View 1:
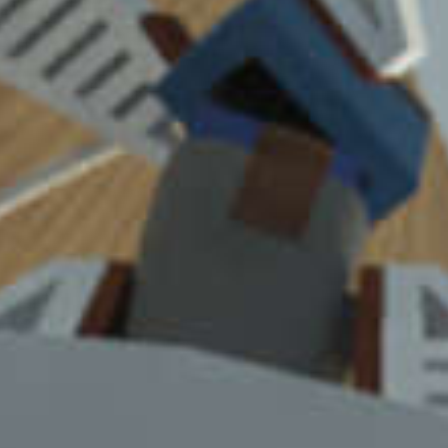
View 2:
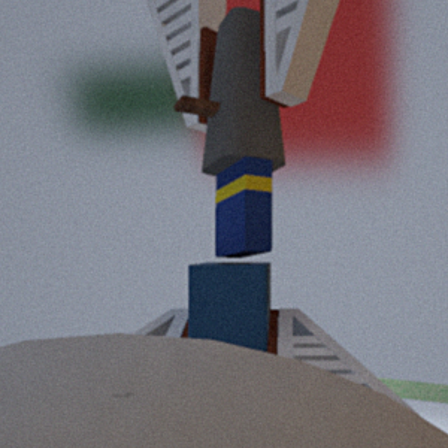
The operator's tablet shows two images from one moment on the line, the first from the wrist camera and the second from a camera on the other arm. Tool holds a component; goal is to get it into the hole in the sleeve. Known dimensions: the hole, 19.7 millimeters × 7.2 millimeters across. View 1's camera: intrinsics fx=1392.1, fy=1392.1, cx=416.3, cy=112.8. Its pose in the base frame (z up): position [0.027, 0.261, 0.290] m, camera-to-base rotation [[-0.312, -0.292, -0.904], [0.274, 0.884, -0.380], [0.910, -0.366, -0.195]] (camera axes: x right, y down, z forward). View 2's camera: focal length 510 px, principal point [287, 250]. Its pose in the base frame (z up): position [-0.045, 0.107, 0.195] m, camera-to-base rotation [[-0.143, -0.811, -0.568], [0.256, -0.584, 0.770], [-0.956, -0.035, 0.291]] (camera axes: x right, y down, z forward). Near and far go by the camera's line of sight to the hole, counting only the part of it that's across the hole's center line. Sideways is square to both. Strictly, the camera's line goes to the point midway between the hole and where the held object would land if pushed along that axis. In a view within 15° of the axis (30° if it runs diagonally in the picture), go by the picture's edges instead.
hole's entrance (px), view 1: [286, 138]
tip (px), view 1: [272, 153]
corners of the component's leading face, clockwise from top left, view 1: [205, 102], [357, 155], [337, 203], [187, 152]
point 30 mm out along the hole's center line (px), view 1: [239, 226]
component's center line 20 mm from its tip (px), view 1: [255, 225]
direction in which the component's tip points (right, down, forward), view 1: [-0.01, -0.34, 0.94]
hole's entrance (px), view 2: [234, 263]
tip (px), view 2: [242, 254]
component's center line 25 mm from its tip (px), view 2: [242, 154]
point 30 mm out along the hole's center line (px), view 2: [234, 139]
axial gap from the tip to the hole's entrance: 2.0 mm
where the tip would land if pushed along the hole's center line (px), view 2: [242, 263]
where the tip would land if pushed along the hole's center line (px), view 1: [275, 148]

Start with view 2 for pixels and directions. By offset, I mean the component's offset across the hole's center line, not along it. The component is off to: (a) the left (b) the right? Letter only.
b

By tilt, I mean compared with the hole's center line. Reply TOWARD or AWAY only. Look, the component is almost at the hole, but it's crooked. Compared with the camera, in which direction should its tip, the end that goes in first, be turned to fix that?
AWAY

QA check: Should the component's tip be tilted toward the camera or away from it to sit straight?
The tip should be tilted 6.0° away from the camera.

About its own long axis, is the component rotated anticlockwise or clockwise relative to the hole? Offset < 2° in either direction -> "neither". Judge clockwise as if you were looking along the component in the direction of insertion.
anticlockwise

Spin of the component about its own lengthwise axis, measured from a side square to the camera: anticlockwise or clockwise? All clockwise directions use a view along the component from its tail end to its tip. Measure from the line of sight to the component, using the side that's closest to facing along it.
anticlockwise

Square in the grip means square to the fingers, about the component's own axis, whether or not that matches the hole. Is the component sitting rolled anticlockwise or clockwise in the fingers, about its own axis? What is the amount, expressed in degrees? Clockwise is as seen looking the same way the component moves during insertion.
clockwise, 19.5°

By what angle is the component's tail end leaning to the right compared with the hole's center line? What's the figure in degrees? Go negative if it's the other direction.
0.4

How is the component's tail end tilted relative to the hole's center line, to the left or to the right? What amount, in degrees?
right, 0.4°
